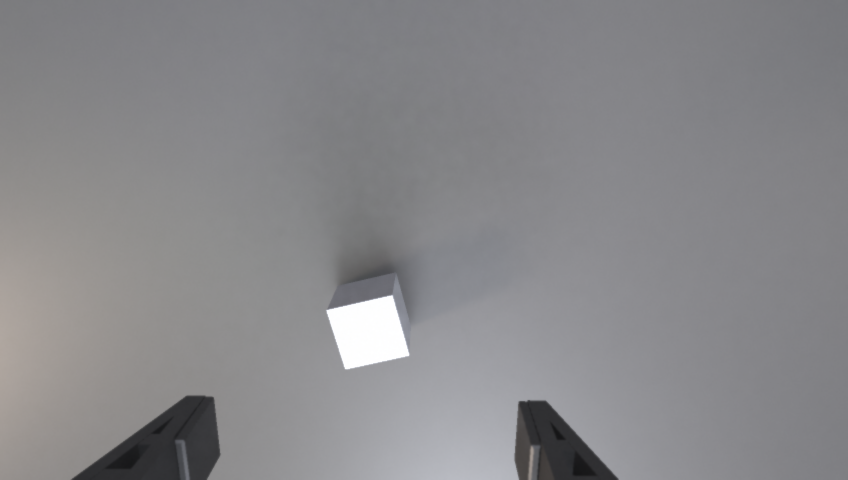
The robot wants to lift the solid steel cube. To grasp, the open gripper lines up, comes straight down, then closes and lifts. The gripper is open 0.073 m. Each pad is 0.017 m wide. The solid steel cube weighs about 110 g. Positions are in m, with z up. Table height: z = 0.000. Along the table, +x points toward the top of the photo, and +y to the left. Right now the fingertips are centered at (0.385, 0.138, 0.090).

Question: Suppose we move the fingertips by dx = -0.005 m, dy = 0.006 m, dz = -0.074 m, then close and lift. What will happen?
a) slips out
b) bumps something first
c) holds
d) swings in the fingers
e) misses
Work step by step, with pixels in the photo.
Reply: Open fingertips: (276, 316) and (468, 319)
Their height above the table: 0.016 m
Way in: clear.
The fingers overlap it by 0.009 m from their tips.
Width at the pads: 0.028 m
Once gripped, the pads press on it head-on.
Weight: about 110 g
Center of mass: (371, 319), 0.003 m horizontally from the middle of where it's gripped
The pads can hold that.
Answer: c

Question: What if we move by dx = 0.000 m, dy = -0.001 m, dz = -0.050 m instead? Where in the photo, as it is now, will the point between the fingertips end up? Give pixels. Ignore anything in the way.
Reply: (384, 335)
